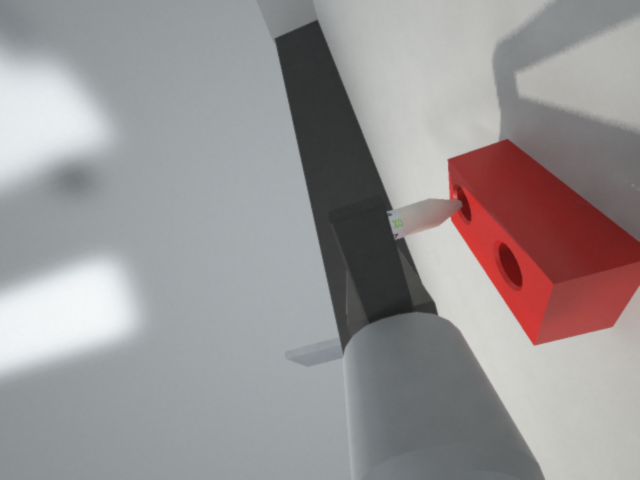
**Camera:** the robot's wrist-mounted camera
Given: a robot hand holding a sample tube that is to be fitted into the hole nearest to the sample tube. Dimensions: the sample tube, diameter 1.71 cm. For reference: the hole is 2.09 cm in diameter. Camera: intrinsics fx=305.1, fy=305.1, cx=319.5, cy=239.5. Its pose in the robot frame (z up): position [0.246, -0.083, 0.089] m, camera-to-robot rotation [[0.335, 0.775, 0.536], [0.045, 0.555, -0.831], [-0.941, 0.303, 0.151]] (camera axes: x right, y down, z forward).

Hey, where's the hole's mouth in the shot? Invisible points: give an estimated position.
[461, 204]
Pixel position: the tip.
[460, 203]
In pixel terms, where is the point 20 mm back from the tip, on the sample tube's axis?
[426, 214]
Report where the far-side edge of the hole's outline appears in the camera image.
[456, 206]
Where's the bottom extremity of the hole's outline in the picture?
[467, 222]
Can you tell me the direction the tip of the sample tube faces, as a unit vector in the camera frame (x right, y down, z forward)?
[0.94, -0.30, -0.15]
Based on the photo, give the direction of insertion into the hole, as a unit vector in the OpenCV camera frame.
[0.94, -0.30, -0.15]
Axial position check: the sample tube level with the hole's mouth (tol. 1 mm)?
Yes
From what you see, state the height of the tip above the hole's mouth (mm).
0
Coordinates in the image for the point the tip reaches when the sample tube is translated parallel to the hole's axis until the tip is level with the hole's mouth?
[460, 203]
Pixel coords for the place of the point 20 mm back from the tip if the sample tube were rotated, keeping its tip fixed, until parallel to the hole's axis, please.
[426, 214]
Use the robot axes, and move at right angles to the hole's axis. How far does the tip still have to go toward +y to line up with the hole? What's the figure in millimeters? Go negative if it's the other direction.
1
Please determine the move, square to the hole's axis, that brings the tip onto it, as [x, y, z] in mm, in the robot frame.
[0.2, 0.9, 0.0]
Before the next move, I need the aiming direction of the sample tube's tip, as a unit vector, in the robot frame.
[0.00, 0.00, -1.00]
